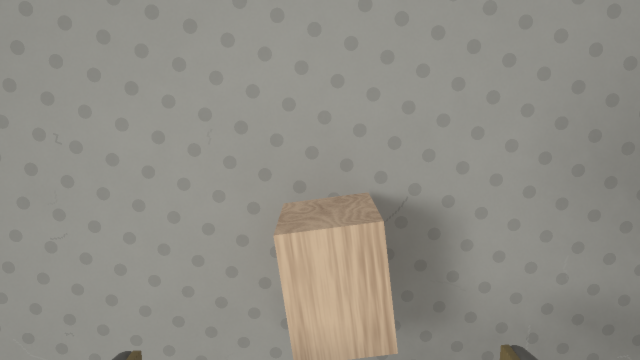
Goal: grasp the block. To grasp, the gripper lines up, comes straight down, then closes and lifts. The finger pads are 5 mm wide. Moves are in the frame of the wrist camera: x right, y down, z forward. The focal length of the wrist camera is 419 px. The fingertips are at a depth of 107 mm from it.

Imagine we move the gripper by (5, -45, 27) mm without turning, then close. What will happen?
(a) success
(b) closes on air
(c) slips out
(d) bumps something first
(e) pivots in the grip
b

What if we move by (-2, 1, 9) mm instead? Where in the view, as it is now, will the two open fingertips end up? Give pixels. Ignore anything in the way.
(149, 347) and (479, 341)

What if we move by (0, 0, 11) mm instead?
(159, 341) and (483, 336)
